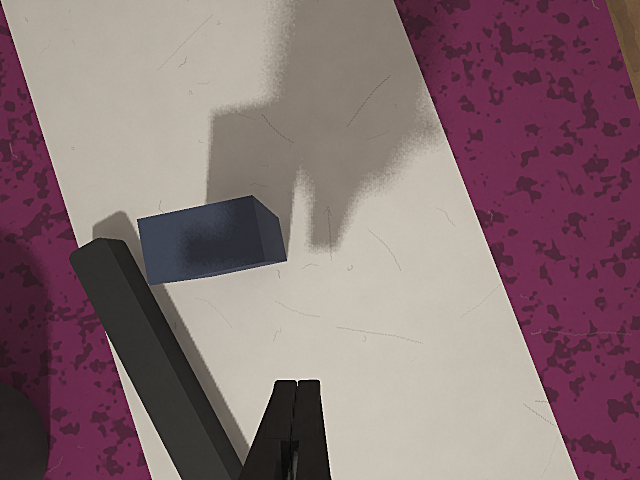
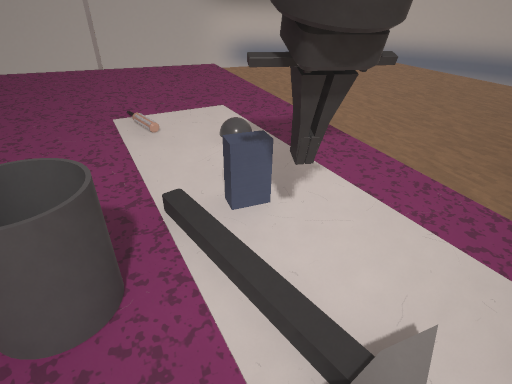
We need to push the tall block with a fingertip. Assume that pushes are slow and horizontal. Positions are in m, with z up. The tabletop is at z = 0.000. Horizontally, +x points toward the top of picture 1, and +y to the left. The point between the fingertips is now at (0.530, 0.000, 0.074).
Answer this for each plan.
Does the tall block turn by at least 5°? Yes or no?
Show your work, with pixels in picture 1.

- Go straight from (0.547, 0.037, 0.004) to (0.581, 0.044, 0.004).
Center of mass: (227, 244)
Path: (238, 318) to (226, 256)
Looking along the push, its line passes 0.010 m left of the center of mass.
Pushing on the left turns it clockwise.
Answer: Yes
